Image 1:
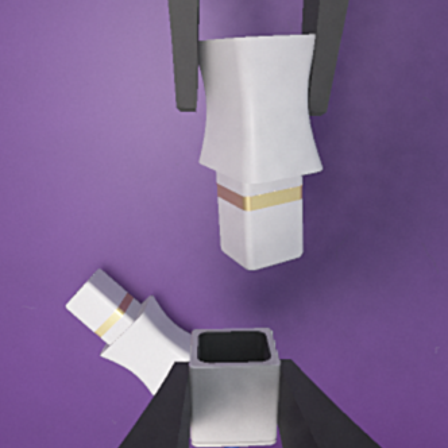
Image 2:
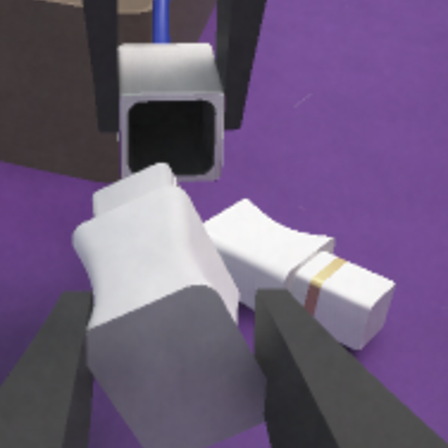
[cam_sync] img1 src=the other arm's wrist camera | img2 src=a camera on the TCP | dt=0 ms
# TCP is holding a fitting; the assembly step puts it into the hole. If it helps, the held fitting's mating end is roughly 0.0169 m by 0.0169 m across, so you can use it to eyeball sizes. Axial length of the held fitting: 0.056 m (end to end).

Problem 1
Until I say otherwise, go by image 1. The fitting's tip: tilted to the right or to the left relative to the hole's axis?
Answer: right
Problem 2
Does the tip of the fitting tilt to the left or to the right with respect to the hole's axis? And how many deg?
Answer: right, 3°
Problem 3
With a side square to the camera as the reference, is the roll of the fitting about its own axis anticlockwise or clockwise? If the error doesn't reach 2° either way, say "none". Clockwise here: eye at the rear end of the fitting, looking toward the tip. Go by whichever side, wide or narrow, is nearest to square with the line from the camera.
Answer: anticlockwise
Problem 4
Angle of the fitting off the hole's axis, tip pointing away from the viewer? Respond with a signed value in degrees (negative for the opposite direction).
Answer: 7
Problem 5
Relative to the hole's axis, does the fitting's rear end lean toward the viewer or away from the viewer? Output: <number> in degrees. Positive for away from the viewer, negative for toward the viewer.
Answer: -7
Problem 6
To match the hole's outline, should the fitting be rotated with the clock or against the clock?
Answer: with
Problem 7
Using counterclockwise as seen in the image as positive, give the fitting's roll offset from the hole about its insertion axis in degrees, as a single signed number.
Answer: 25
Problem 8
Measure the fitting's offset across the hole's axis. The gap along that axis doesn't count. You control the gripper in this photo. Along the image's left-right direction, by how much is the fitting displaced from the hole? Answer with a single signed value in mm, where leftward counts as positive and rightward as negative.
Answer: -7 mm
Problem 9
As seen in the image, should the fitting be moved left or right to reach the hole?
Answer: Left
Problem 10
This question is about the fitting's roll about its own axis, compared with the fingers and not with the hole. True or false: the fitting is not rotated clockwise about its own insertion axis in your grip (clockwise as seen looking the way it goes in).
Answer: True
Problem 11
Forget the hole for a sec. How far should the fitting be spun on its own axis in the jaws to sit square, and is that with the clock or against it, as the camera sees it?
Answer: 25 degrees with the clock
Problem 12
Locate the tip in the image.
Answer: [261, 252]
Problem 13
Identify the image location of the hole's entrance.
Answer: [233, 345]
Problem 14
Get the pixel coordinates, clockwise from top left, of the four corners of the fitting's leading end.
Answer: [220, 249], [271, 237], [303, 255], [249, 271]
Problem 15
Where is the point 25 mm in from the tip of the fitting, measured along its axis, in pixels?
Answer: [257, 161]
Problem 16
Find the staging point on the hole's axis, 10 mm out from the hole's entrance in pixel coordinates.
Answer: [233, 313]
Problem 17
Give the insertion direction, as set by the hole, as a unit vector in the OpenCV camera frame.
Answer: [0.01, 0.99, 0.11]
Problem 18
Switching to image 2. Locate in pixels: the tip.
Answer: [144, 208]
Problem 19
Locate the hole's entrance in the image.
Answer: [171, 139]
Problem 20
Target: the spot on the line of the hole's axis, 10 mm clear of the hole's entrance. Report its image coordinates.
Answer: [174, 162]
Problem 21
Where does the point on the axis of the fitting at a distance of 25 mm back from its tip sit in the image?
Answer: [158, 273]
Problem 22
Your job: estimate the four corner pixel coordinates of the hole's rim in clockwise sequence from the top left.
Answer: [129, 103], [214, 101], [212, 173], [129, 175]
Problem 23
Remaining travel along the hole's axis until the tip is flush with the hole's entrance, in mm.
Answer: 27 mm
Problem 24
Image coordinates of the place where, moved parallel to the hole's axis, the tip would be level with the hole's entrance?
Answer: [139, 140]
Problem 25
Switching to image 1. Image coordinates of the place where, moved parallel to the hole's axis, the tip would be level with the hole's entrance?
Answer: [259, 345]
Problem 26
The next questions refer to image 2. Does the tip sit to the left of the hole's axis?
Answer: yes
